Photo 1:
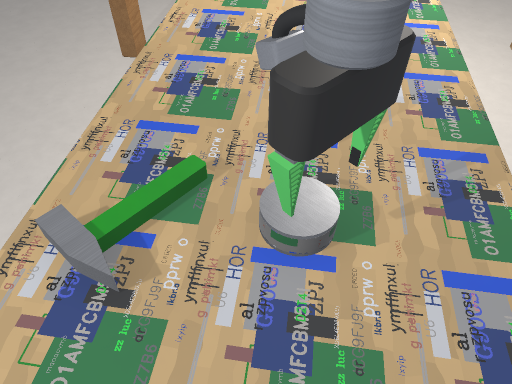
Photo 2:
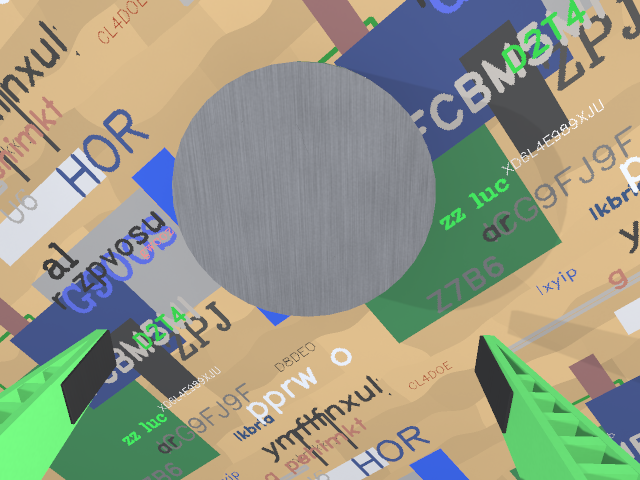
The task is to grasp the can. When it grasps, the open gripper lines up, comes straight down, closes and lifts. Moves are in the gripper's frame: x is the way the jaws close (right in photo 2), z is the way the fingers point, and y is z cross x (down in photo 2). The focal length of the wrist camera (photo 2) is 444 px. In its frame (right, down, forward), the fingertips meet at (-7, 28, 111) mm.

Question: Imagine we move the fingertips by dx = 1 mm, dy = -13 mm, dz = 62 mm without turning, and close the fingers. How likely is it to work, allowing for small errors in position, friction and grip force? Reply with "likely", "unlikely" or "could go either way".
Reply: likely

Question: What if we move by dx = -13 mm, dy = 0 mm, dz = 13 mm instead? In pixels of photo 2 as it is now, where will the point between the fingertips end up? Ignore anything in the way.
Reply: (251, 320)
